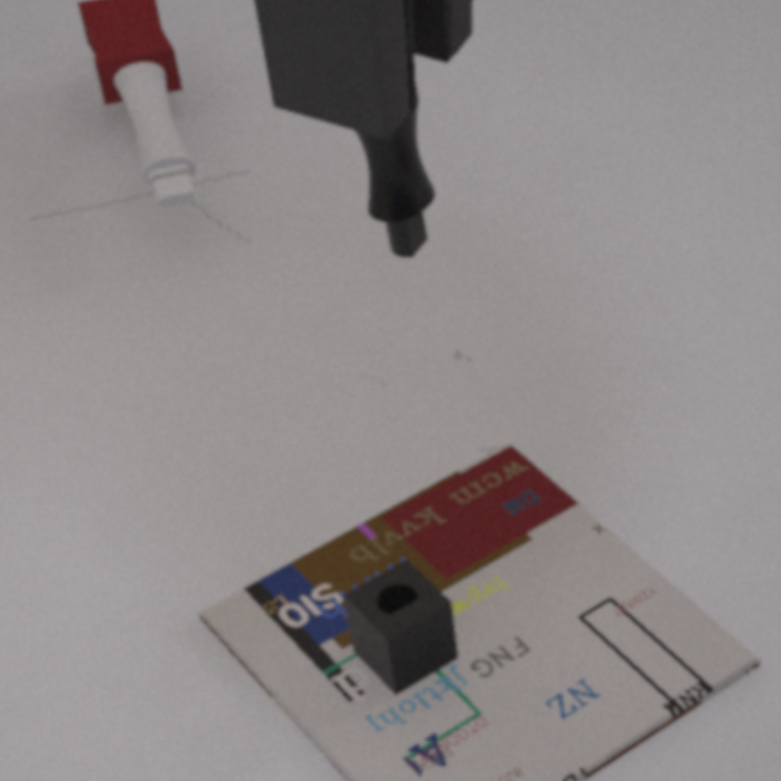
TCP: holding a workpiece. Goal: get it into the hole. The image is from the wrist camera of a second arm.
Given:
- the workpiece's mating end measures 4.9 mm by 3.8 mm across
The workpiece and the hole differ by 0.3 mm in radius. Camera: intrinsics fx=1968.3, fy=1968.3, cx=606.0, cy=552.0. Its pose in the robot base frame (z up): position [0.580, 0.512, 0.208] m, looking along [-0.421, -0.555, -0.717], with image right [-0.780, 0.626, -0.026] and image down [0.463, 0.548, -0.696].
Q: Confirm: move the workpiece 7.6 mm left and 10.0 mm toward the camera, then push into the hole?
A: Not yet. Tilt the workpiece's rear end 3° right and 5° toward the camera, pivoting on its tip. Turn it 29° clockwise, as seen from its rear end. Then make that move, and push it straight in.
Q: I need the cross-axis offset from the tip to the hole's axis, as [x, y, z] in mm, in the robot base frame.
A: [11.6, 4.9, 0.0]
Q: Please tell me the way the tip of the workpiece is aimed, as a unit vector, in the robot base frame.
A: [-0.01, 0.10, -0.99]
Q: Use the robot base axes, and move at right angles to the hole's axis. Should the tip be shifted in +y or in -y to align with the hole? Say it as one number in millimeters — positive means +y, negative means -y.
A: 4.9
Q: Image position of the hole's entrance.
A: (397, 598)
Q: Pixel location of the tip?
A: (410, 247)
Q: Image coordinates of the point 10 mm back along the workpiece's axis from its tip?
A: (396, 174)
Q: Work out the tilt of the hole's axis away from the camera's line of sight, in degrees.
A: 43°
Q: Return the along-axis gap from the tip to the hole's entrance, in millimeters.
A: 50.3 mm
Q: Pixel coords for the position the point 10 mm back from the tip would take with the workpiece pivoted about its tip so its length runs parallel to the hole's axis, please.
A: (402, 178)
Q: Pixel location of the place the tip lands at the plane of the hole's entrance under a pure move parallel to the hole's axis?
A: (445, 539)
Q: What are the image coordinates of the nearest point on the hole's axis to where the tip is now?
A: (353, 305)
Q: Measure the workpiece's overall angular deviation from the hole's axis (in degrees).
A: 6°
